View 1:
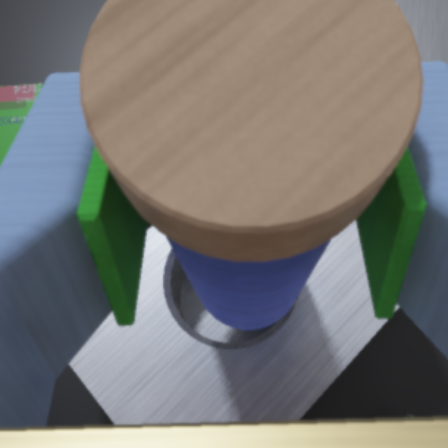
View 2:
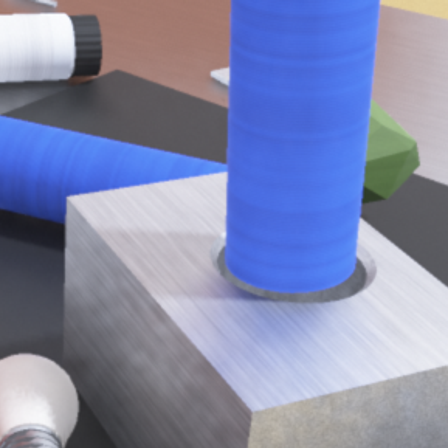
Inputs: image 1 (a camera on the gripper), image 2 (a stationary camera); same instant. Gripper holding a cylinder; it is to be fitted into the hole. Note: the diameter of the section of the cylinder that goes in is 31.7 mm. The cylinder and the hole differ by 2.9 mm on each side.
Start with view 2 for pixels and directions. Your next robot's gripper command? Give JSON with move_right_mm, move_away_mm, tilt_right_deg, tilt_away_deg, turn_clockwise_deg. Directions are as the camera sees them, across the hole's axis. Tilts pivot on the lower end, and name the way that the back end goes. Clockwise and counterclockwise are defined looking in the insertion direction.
{"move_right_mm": 0.7, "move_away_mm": 4.9, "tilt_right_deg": 4, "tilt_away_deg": 0, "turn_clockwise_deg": 0}
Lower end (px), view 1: [247, 273]
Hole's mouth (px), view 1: [231, 276]
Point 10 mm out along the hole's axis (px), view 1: [230, 267]
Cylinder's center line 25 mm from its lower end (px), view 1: [248, 256]
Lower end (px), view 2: [289, 259]
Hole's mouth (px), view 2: [292, 259]
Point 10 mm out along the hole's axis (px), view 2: [298, 223]
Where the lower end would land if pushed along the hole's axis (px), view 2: [288, 268]
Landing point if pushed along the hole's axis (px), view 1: [248, 276]
